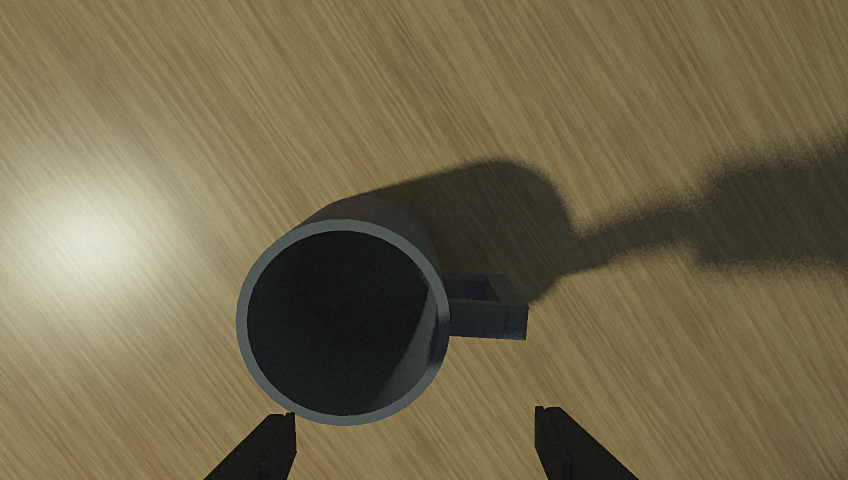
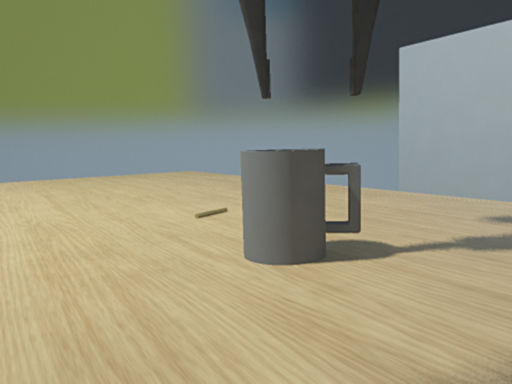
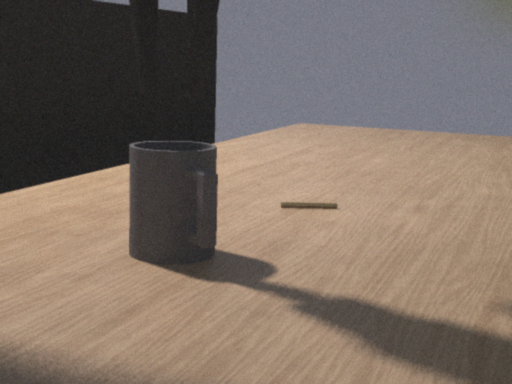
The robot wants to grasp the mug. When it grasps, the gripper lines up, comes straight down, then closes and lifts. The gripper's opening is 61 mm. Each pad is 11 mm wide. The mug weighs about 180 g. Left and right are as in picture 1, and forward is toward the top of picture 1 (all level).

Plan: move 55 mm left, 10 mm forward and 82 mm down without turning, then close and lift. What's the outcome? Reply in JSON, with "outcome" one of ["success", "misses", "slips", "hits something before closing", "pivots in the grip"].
{"outcome": "success"}

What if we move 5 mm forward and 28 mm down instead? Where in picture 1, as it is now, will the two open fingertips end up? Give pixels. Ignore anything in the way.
(312, 372) and (515, 367)

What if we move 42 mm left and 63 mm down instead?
(211, 350) and (382, 346)

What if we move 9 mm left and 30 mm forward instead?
(255, 319) and (501, 314)
